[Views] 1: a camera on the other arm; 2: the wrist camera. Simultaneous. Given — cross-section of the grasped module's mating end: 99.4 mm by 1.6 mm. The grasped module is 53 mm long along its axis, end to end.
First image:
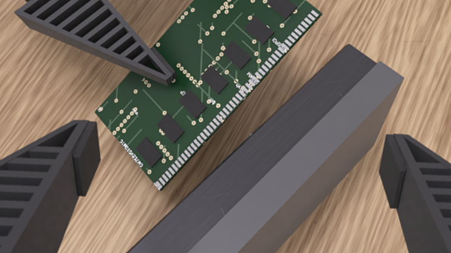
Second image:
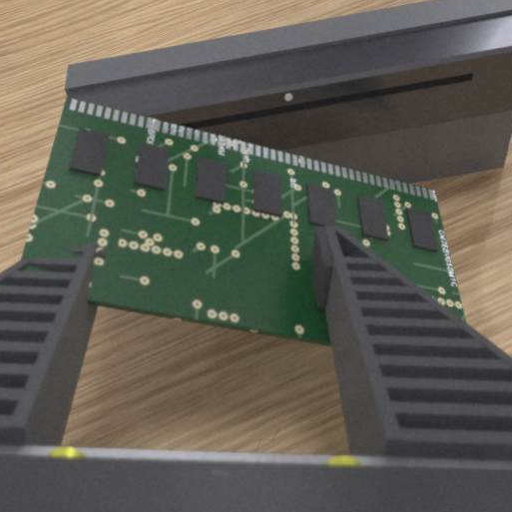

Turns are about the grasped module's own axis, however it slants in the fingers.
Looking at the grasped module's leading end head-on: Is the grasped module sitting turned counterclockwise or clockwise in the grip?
Counterclockwise
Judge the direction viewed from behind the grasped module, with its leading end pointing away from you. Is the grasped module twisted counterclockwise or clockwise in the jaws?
Clockwise
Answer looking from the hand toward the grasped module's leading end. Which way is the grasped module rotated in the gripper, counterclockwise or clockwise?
Clockwise
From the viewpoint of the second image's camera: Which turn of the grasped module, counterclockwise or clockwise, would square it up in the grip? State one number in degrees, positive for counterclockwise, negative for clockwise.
+16
